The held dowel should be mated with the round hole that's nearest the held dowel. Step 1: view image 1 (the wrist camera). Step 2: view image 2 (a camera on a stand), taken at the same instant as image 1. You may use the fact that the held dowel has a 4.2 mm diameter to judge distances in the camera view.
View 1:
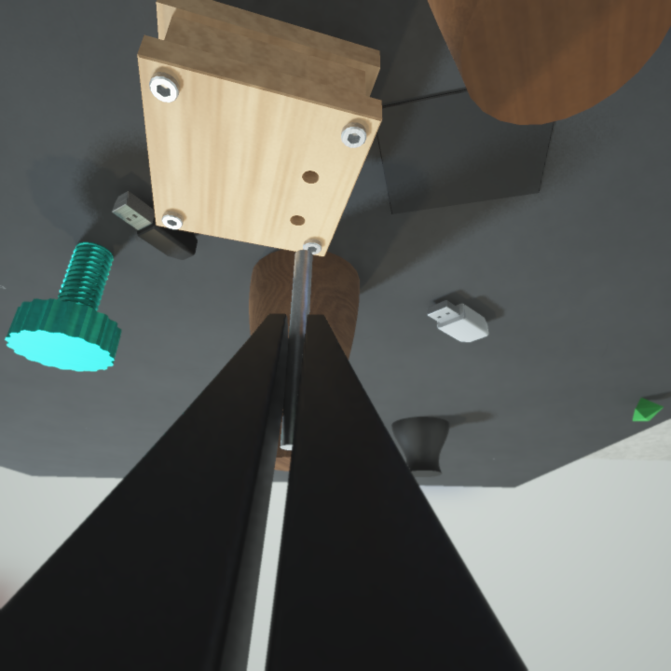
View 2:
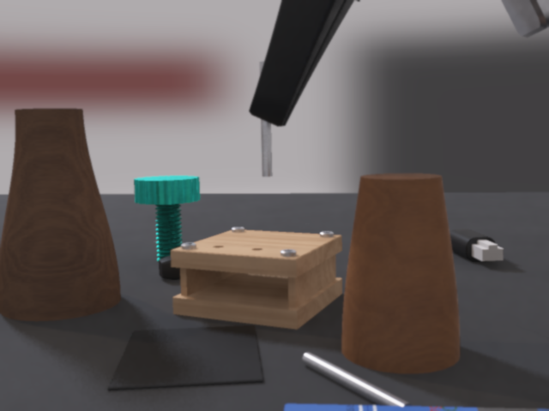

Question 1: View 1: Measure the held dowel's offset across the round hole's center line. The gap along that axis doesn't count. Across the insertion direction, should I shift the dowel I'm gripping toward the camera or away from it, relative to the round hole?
I should shift it away from the camera.
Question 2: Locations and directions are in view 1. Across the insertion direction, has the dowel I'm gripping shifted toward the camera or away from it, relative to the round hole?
It has shifted toward the camera.
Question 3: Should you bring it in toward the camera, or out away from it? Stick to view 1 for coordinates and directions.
Out away from it
